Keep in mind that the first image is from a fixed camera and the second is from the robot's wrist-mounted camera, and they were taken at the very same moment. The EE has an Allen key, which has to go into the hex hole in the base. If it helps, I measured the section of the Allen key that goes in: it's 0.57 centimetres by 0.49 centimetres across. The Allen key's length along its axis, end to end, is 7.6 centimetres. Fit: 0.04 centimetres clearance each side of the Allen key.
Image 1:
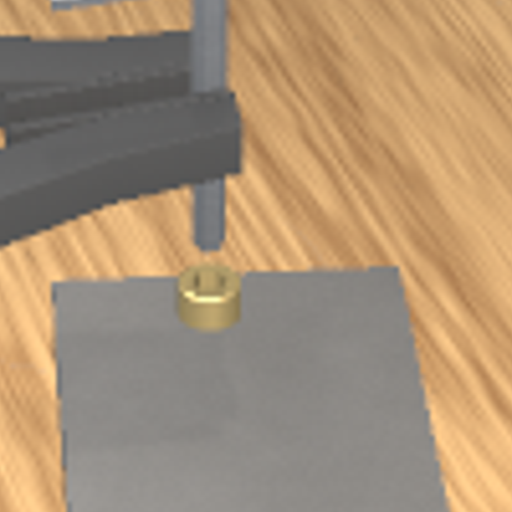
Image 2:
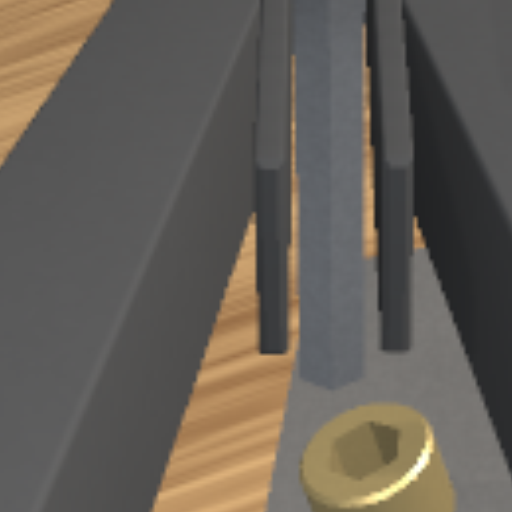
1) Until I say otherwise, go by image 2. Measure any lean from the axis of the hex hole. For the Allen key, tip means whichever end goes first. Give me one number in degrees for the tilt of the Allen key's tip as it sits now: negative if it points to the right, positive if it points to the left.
+16°

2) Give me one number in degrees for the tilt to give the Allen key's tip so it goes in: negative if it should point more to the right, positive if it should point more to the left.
-16°

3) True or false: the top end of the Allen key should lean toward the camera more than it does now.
False

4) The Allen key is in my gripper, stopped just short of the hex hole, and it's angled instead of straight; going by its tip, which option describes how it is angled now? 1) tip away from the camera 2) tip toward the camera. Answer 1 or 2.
1
